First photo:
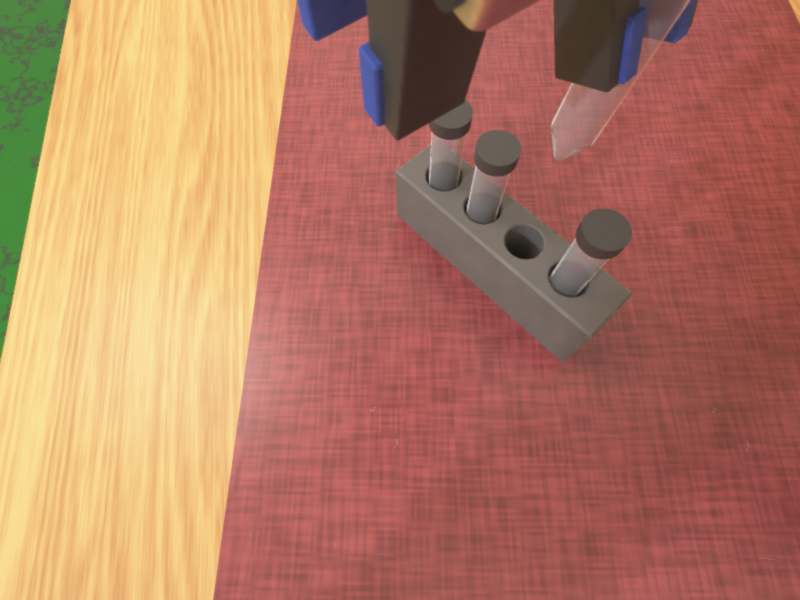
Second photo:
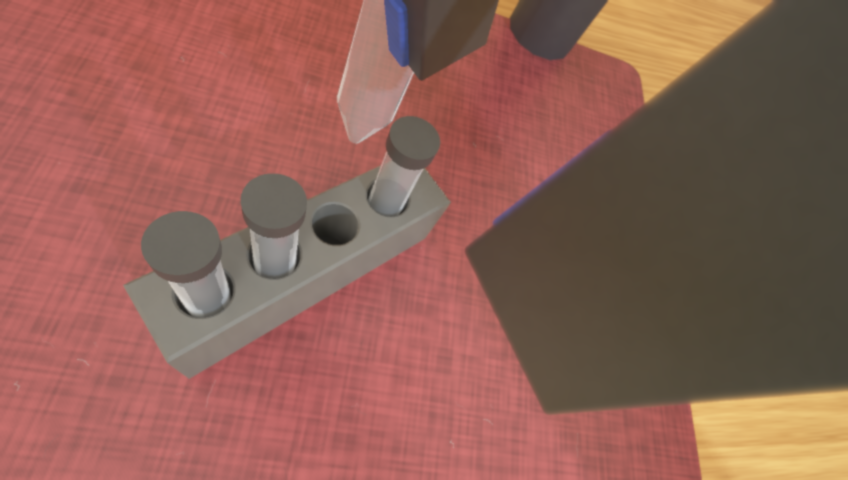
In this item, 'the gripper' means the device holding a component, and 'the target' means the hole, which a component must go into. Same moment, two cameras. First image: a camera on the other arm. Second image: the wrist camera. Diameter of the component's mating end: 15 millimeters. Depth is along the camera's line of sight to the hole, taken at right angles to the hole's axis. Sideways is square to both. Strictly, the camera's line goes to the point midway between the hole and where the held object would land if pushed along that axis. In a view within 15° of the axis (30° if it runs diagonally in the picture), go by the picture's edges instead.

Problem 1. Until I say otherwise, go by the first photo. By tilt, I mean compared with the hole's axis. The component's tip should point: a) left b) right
b
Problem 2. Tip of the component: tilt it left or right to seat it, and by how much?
Right by 4°
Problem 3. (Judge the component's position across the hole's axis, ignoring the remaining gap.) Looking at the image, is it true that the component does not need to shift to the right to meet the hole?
No
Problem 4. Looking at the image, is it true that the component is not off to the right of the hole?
Yes
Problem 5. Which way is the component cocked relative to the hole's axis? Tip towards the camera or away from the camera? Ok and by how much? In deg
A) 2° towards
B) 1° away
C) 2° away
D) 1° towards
C
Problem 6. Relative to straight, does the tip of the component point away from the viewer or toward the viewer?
away
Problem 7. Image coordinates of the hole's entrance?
(524, 241)
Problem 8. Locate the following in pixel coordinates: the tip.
(559, 156)
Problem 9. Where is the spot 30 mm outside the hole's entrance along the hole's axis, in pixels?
(542, 204)
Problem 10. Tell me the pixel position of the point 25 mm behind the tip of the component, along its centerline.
(589, 103)
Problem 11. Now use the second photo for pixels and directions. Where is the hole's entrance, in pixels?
(335, 223)
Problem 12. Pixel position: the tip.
(354, 137)
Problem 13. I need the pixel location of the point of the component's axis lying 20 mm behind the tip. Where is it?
(373, 86)
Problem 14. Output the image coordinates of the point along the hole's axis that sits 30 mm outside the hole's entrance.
(346, 184)
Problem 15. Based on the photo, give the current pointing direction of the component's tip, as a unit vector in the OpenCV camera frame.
[-0.36, 0.43, 0.83]
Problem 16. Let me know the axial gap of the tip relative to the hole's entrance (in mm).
57.5
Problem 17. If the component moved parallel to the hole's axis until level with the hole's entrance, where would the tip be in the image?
(332, 225)
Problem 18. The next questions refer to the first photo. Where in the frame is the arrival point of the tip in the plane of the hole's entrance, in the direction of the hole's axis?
(521, 239)
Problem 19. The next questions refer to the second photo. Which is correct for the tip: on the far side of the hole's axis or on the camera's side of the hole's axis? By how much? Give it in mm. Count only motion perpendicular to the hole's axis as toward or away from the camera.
1.4 mm to the camera's side
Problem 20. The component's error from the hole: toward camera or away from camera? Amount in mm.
Toward camera, 1.4 mm.
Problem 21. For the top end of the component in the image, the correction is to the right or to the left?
left
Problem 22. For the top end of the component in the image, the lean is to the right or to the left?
right
